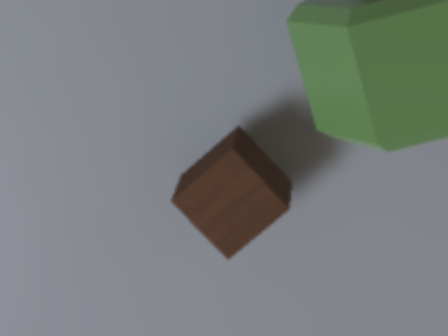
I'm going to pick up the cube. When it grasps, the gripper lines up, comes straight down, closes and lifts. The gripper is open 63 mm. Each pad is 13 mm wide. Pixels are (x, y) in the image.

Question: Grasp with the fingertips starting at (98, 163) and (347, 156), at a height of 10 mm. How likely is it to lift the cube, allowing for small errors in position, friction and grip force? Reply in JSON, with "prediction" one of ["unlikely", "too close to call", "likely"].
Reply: {"prediction": "too close to call"}
